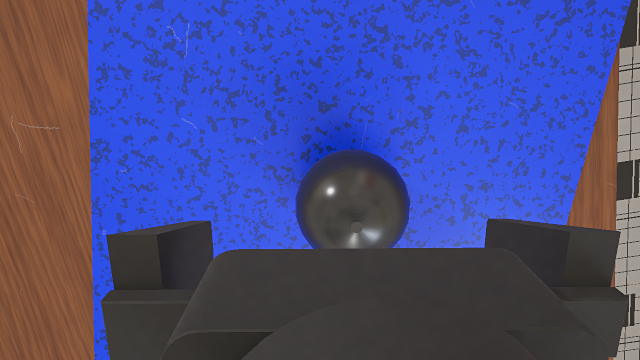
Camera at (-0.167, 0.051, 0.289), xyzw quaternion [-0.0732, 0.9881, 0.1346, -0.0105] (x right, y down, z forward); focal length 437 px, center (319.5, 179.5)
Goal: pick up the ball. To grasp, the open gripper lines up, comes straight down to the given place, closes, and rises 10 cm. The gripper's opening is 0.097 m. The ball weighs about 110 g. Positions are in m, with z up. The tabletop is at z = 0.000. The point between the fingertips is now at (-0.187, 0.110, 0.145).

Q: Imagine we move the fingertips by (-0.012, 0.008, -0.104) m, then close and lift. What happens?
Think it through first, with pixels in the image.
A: Open fingertips: (272, 184) and (436, 183)
Their height above the table: 0.041 m
Way in: clear.
The fingers overlap it by 0.027 m from their tips.
Width at the pads: 0.064 m
Once gripped, the pads press on it about 20° from head-on.
Weight: about 110 g
Center of mass: (352, 206), 0.016 m horizontally from the middle of where it's gripped
The pads can hold that.
Answer: It's held firmly, and lifts cleanly.

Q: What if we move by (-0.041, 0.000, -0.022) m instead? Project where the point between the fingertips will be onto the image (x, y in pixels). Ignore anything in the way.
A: (444, 230)

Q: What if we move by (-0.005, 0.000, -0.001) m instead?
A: (363, 239)

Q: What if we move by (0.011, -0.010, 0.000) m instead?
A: (323, 208)

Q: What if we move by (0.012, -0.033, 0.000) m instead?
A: (329, 144)
